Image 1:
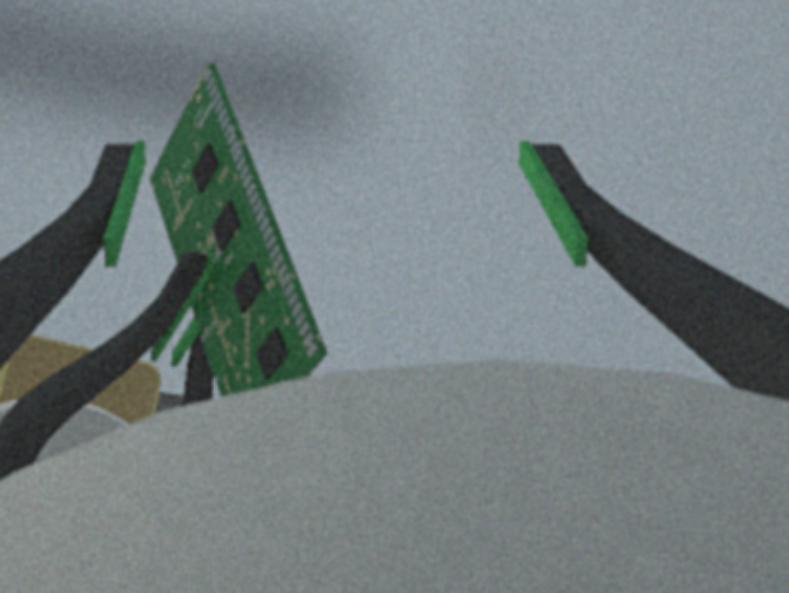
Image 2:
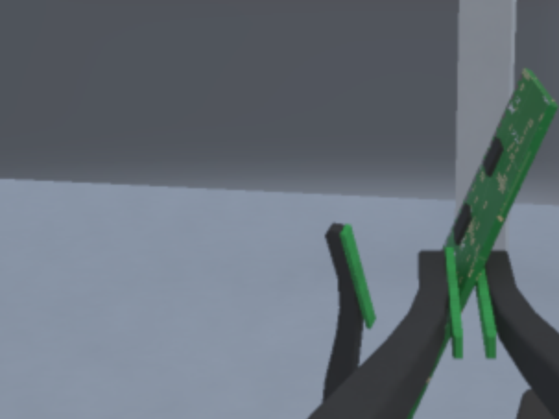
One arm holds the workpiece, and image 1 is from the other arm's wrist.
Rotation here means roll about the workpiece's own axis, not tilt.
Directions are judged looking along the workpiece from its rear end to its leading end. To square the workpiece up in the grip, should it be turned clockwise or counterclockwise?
Counterclockwise
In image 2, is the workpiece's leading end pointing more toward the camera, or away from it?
Away
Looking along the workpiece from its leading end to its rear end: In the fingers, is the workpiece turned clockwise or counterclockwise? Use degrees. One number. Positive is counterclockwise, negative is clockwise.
23
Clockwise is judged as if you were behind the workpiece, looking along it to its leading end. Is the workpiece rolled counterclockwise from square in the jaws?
No
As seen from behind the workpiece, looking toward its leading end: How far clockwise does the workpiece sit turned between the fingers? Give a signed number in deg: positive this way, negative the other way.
23
